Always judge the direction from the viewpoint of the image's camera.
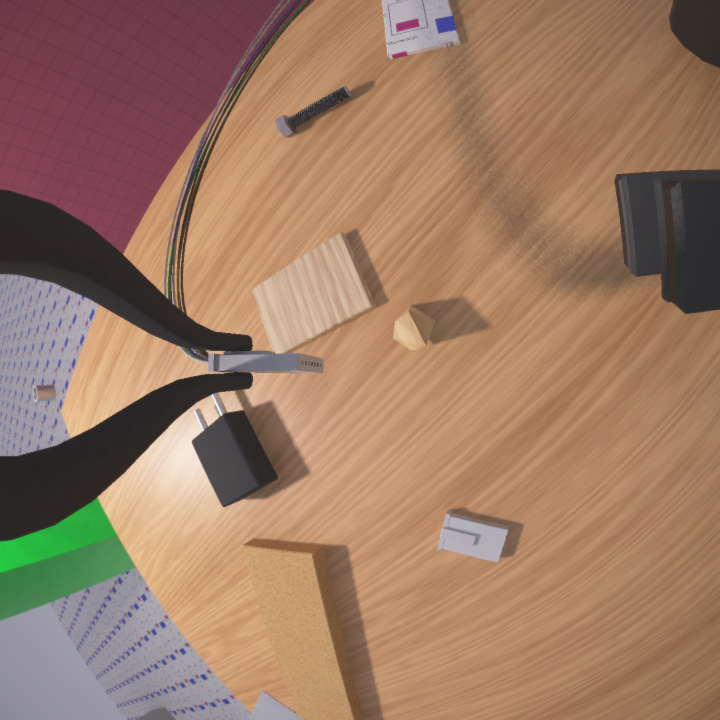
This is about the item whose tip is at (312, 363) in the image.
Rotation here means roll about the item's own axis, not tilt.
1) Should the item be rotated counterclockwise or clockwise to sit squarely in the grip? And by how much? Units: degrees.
Counterclockwise, 4°
